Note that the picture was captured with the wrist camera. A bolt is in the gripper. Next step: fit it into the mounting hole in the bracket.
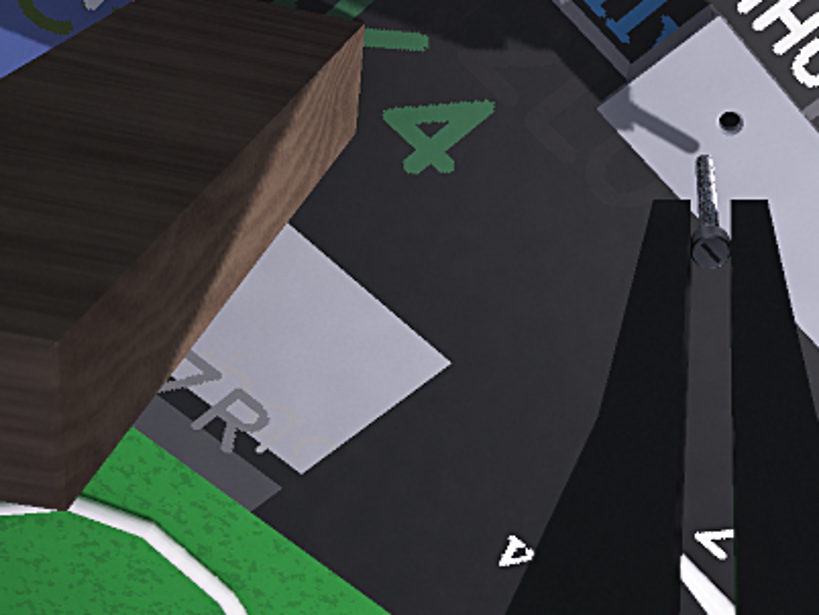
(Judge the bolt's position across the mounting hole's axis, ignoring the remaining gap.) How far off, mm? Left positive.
4 mm
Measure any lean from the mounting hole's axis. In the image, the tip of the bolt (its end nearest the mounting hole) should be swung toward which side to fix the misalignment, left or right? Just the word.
right
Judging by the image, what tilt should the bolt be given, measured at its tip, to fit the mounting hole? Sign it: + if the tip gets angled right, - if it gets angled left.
3°
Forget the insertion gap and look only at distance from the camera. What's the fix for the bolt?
Move it toward the camera.
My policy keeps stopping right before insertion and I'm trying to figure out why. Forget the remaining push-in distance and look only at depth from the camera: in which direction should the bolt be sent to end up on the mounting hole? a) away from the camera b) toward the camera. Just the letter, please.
b
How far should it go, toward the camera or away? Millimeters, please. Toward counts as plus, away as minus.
+6 mm
